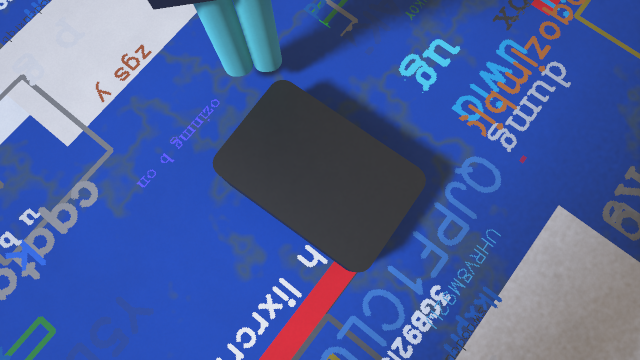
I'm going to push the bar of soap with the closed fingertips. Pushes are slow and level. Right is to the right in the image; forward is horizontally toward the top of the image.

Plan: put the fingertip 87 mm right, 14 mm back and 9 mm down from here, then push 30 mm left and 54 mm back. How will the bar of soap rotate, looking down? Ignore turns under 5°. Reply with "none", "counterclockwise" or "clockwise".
clockwise
